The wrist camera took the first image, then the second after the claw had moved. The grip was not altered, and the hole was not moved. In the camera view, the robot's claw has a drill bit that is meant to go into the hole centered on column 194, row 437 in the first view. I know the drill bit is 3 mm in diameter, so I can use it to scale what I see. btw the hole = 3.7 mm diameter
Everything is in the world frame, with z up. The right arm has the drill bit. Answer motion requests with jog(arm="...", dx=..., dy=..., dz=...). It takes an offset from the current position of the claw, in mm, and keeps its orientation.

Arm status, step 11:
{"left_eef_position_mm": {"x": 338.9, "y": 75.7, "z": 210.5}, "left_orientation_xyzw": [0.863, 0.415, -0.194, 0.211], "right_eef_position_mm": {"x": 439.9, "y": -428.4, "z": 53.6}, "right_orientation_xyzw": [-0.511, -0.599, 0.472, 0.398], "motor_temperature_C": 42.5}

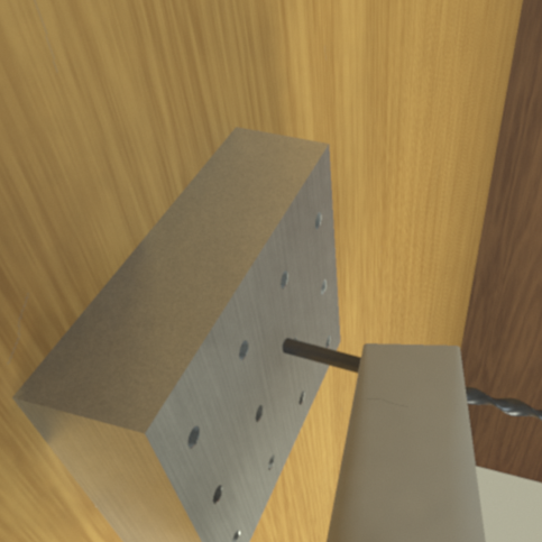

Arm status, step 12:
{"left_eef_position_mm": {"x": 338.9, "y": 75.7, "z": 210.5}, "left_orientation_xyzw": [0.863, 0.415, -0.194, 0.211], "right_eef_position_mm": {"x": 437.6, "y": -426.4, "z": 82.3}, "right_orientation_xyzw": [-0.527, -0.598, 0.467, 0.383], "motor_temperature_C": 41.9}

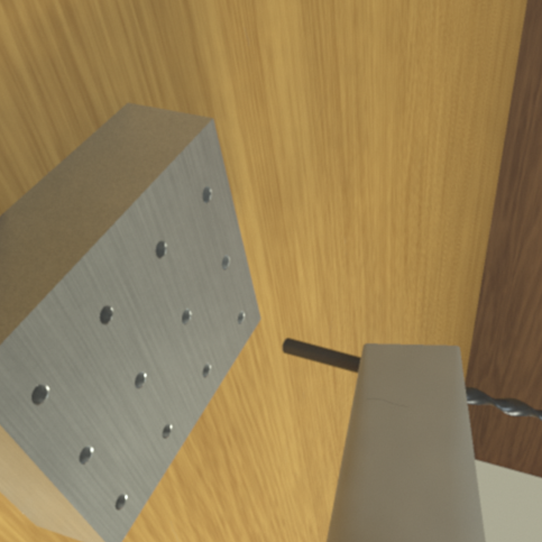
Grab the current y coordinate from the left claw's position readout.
75.7 mm
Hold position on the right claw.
jog(arm="right", dx=0.0, dy=0.0, dz=0.0)
